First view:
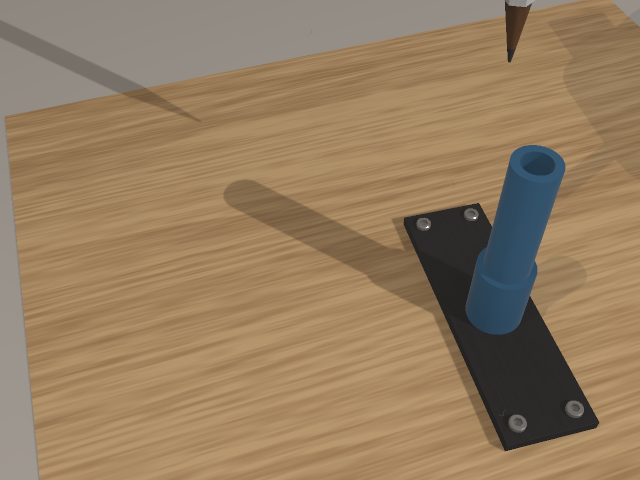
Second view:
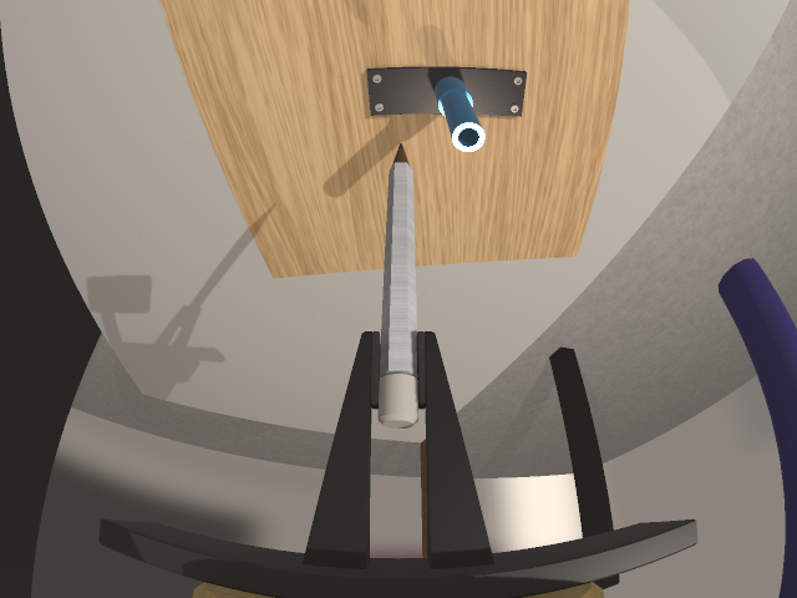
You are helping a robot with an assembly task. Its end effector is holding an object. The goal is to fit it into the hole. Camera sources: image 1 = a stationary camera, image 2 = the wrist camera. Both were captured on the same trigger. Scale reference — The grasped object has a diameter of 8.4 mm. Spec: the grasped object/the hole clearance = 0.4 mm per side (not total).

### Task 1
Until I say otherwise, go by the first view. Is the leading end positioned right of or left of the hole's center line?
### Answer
left
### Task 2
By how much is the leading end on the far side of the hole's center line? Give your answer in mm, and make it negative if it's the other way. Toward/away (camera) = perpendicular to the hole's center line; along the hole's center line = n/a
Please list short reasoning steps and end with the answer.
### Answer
The first view: leading end at x=509, y=61, hole at x=537, y=163
The second view: leading end at x=401, y=144, hole at x=468, y=137
Let g be the gap along the axis, d the offset away from the first view's camera, and s the offset to the right in the first view
s ≈ -13.9 mm
In the first view it looks 25.0 mm out along the axis: 0.75 g + 0.66 d + 0.03 s = 25.0
In the second view it looks -6.7 mm out along the axis: 0.45 g - 0.74 d - 0.5 s = -6.7
Solving: g = 11.5 mm, d = 25.4 mm
Answer: 25.4
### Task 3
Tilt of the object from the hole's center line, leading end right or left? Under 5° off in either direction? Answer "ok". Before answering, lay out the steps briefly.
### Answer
Leading end at x=509, y=61
10 mm back along its center line: x=514, y=30
If it were straight, that would be at x=516, y=30
The difference has a component of 2.2 px left
At about 3.82 px/mm, that's 2.2 / 3.82 = 0.6 mm
Its back end leans asin(0.6 / 10) = 3° that way, so its leading end points right
Answer: ok
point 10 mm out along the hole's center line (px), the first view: x=546, y=134
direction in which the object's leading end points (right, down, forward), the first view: [0.06, 0.65, 0.76]
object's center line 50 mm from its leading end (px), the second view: x=400, y=228
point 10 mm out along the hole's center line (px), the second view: x=472, y=147
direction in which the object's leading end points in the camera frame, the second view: [0.01, -0.81, 0.59]
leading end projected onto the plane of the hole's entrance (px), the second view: x=400, y=132
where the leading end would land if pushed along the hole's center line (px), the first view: x=501, y=94
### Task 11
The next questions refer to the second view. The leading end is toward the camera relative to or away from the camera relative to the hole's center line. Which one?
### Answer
toward
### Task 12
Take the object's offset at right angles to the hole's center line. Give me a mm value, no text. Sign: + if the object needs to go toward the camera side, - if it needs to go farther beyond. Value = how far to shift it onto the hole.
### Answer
-8.0
